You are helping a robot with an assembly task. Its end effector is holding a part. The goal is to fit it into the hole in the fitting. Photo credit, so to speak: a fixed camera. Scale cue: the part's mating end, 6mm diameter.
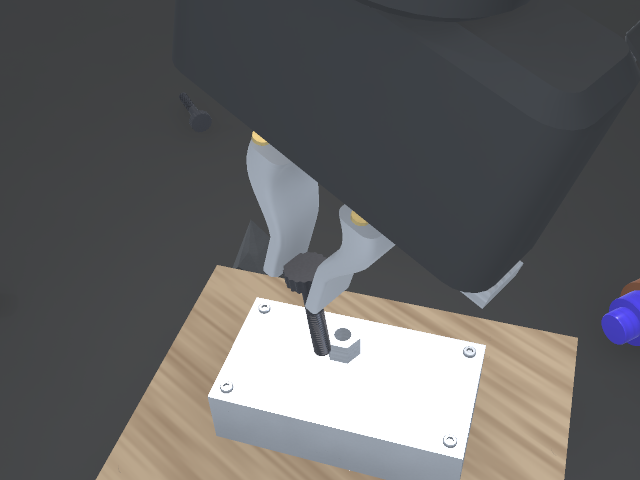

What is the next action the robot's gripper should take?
Swing the part's tail end 6.1 deg right and 5.0 deg to the near side, pivoting on its tip. Shift the part 7.3 mm right and 26.8 mm to the far side. Then slide it straight in.
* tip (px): (322, 350)
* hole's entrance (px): (342, 334)
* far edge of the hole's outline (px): (342, 327)
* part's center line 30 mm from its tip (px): (309, 283)
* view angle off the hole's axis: 40.0 deg
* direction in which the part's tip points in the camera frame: [0.14, 0.77, 0.62]
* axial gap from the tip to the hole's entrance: 24.1 mm
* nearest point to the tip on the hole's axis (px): (341, 290)
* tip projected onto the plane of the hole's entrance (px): (324, 393)
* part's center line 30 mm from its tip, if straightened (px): (319, 288)
